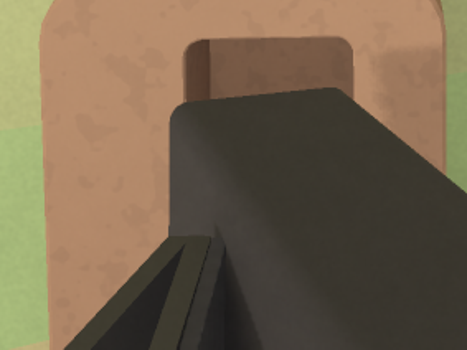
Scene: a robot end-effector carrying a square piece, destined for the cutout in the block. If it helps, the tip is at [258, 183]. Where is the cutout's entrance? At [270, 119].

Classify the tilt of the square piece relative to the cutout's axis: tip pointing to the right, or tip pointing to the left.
Left
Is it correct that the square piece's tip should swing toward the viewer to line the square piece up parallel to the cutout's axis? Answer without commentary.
Yes
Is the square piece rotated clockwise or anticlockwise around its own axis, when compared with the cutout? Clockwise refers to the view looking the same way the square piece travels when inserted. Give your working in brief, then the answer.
Across its tip, its midline runs from [174, 194] to [338, 173]
Matched to the cutout, that would run from [174, 197] to [338, 170]
So it's rolled about 2° clockwise
Final answer: Clockwise
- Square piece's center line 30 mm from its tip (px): [364, 325]
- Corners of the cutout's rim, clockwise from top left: [184, 40], [353, 37], [354, 195], [187, 200]
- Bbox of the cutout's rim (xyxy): [184, 37, 354, 200]
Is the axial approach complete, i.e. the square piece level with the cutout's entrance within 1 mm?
No
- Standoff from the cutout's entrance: 12.9 mm
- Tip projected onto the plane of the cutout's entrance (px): [269, 119]
